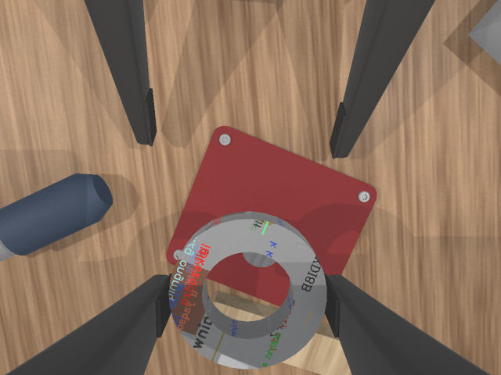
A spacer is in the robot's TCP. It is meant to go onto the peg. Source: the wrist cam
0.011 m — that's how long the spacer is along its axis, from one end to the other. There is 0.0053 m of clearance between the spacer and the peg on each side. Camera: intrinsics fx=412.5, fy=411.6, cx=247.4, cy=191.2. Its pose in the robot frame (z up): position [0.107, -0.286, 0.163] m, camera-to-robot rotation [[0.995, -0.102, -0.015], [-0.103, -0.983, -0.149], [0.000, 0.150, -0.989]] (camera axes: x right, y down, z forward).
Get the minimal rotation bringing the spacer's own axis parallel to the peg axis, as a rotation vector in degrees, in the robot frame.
[0, 0, 0]
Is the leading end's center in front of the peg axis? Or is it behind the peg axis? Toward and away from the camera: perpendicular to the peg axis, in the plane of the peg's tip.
Behind
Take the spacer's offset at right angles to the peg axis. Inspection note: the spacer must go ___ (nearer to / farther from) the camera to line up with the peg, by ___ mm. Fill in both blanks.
Nearer to, 3 mm
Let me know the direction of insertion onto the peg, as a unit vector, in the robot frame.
[0.00, 0.00, -1.00]
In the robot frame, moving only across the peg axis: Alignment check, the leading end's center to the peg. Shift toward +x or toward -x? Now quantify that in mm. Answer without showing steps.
+x, 5 mm
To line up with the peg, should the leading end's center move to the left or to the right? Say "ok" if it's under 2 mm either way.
Right
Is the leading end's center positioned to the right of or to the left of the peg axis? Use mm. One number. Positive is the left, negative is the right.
5
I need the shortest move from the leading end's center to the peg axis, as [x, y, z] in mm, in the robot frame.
[5.3, 2.3, 0.0]
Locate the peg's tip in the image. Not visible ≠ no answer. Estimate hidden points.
[261, 248]
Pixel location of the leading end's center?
[247, 282]
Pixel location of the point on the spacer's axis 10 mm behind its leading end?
[247, 295]
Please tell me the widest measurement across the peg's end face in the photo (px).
40 px
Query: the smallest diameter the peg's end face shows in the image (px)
39 px
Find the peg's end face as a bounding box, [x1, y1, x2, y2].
[241, 228, 281, 267]
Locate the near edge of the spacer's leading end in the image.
[243, 211]
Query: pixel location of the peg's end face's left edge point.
[241, 249]
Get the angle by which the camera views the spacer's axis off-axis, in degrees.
21°
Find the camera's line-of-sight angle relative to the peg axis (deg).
17°
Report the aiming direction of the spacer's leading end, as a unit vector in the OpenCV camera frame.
[0.00, -0.15, 0.99]
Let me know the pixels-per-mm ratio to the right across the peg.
2.7
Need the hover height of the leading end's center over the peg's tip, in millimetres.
27 mm
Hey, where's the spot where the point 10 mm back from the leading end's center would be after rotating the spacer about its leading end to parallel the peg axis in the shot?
[247, 295]
